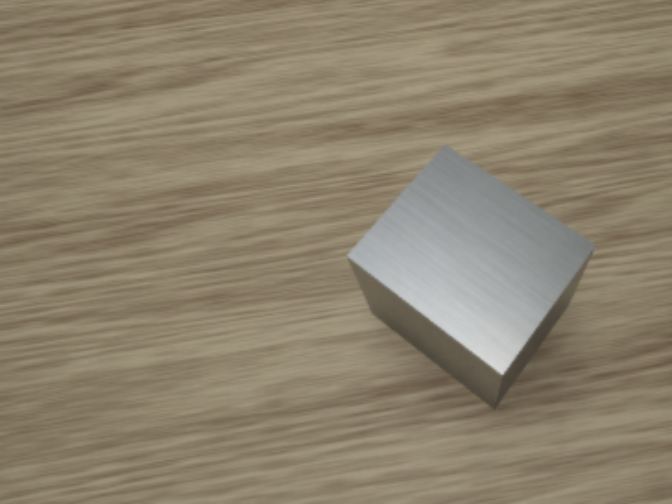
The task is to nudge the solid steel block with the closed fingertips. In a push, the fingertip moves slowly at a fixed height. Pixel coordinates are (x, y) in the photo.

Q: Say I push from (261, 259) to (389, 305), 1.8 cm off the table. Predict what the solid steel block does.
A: It slides, and turns counterclockwise by about 10° (seen from above).
